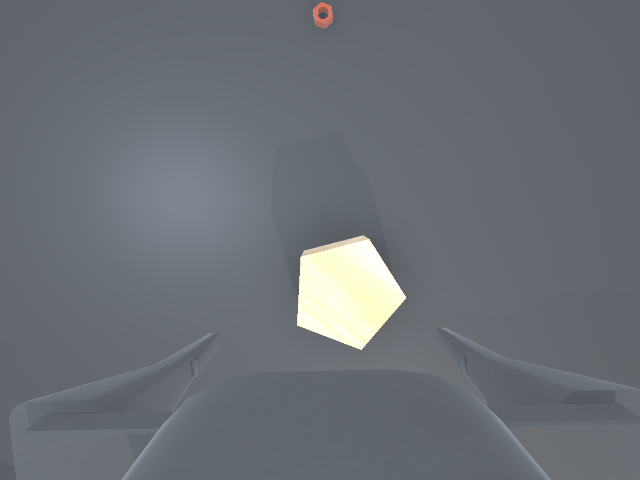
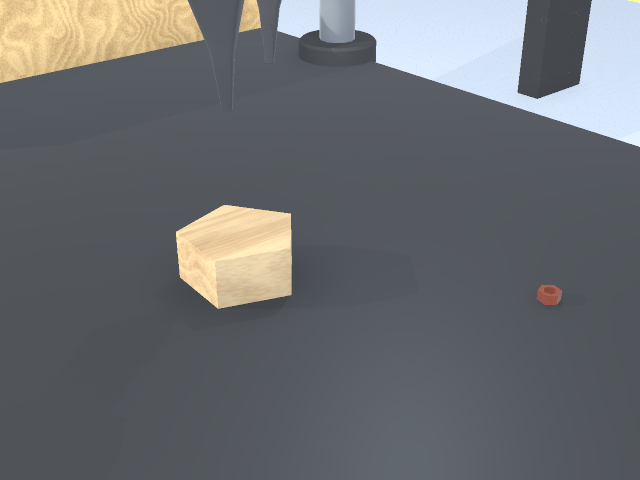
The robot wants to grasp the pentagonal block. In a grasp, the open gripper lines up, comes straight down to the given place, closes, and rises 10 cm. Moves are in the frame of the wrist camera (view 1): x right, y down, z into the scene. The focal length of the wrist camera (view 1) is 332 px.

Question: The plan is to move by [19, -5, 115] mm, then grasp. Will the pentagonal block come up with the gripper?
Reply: Yes.

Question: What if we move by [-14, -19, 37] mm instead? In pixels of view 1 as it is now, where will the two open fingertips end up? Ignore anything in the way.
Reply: [214, 279] and [383, 275]

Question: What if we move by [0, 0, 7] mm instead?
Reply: [224, 334] and [430, 329]

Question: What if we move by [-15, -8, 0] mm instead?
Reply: [183, 320] and [398, 315]

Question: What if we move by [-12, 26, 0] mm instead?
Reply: [190, 403] and [406, 399]

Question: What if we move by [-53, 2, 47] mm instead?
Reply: [148, 318] and [307, 314]

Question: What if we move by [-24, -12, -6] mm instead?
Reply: [153, 311] and [378, 306]

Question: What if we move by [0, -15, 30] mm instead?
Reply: [238, 290] and [414, 285]

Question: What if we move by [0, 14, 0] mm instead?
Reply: [219, 373] and [435, 369]
